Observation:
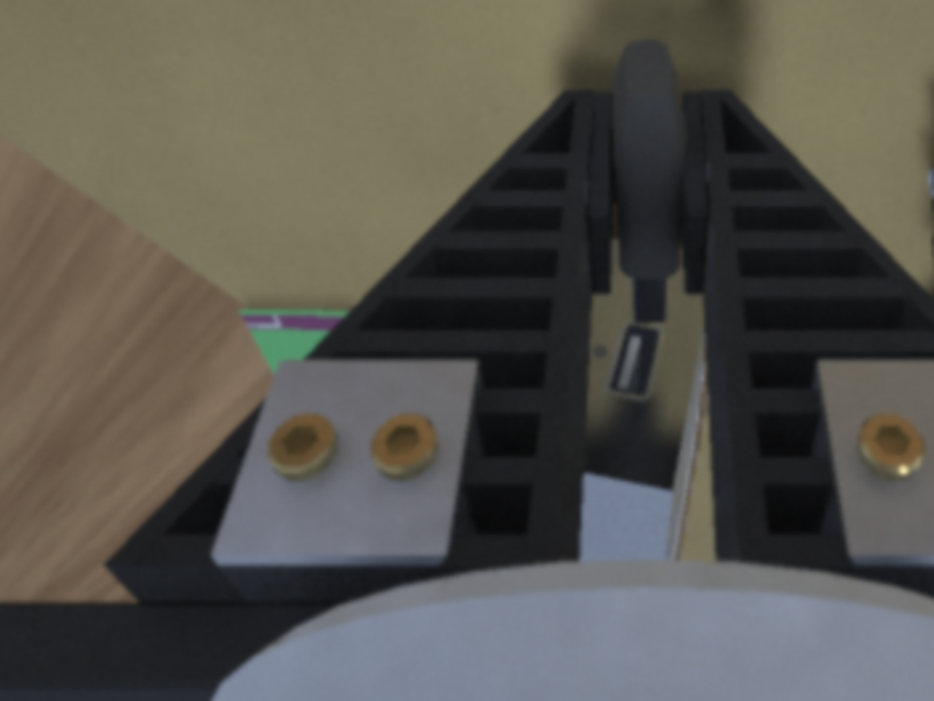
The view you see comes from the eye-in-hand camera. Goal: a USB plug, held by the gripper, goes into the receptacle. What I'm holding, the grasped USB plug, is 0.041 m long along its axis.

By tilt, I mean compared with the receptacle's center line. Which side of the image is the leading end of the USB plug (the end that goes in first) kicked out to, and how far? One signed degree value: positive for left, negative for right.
-3°
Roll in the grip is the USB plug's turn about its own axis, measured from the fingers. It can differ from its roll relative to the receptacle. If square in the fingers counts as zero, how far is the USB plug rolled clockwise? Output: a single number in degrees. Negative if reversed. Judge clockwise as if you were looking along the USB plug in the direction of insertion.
-3
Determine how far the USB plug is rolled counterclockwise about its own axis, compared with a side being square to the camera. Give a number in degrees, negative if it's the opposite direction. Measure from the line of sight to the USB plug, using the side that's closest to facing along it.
3
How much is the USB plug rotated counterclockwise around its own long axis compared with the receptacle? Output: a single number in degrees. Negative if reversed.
14
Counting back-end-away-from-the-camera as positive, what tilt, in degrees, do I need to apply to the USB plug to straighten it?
8 degrees
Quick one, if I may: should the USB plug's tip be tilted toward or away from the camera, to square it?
Toward
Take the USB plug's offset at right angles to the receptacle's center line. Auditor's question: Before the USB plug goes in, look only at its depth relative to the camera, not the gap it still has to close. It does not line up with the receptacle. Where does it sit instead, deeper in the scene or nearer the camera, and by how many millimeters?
Deeper in the scene, 4.5 mm
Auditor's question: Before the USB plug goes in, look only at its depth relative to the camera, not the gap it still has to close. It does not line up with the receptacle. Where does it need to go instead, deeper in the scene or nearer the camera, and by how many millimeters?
Nearer the camera, 4.5 mm
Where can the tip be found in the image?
(647, 289)
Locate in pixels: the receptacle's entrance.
(635, 358)
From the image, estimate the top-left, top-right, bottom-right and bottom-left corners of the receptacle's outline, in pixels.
(627, 323), (660, 329), (644, 397), (608, 390)
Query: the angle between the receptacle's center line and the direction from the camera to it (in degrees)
41°
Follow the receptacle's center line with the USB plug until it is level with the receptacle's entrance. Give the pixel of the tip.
(644, 335)
